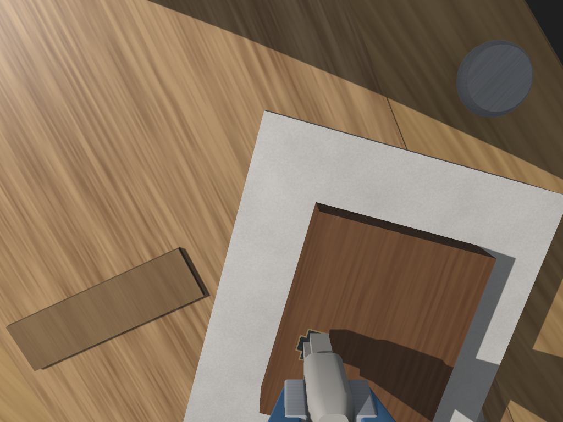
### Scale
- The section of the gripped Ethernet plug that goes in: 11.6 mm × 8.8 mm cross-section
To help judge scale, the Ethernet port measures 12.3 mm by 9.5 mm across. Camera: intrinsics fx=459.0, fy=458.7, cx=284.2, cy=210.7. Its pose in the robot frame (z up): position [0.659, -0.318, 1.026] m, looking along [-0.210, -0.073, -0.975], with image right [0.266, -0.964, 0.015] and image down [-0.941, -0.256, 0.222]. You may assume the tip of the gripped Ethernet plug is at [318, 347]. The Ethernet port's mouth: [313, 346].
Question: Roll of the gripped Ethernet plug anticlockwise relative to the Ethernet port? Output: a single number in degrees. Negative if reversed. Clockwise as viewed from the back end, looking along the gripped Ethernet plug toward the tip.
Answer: +15
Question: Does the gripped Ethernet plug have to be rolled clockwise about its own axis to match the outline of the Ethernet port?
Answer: Yes
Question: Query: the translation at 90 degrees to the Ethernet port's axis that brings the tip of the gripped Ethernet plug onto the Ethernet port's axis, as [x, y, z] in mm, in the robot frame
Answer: [-4.4, -0.1, 0.0]
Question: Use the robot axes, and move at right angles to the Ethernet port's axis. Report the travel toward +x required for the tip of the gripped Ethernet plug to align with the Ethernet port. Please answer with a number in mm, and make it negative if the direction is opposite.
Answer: -4.4
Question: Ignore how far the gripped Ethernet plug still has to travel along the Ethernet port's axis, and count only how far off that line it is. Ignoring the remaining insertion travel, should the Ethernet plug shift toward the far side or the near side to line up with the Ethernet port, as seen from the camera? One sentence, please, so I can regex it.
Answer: It should shift toward the far side.
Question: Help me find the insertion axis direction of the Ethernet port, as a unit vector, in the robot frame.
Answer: [0.00, 0.00, -1.00]
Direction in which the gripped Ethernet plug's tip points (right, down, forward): [-0.02, -0.22, 0.98]
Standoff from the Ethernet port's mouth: 8.4 mm
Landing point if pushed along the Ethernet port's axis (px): [316, 336]
